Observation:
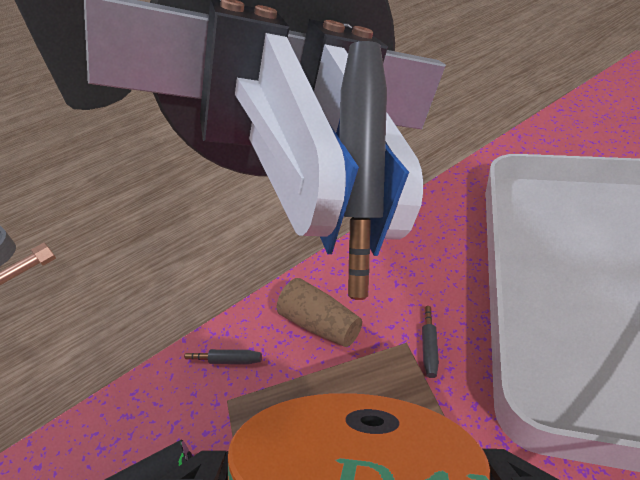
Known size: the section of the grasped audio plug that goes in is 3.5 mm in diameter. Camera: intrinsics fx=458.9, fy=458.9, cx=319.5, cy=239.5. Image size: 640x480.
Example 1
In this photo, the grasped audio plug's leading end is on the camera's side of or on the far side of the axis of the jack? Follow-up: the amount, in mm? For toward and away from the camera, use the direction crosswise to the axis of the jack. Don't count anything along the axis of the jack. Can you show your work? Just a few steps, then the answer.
Tip at (358, 298), jack at (372, 421)
Gap along the axis ≈ 18.3 mm
Pushed straight in, it lands at (355, 403)
Its miss has a component of 16.7 px away from the camera
Scale that way ≈ 2.61 px/mm
Offset = 16.7 / 2.61 = 6.4 mm
Final answer: Far side, 6.4 mm
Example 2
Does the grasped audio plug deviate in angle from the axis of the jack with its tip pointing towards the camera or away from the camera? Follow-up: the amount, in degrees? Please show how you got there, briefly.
Tip at (358, 298)
30 mm back along its center line: (363, 118)
If it were straight, that would be at (363, 119)
The difference has a component of 1.3 px towards the camera
At about 1.21 px/mm, that's 1.3 / 1.21 = 1.1 mm
Its tail end leans asin(1.1 / 30) = 2° that way, so its tip points away from the camera
Final answer: Away, 2 degrees
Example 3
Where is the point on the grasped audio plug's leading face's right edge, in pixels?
(365, 298)
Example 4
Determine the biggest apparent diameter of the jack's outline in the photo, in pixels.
24 px
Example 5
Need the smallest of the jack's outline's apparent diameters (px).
11 px
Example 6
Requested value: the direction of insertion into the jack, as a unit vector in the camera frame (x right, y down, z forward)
[-0.02, 1.00, 0.06]
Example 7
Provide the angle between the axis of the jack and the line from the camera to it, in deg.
65 degrees
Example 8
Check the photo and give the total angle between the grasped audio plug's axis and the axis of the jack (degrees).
2 degrees
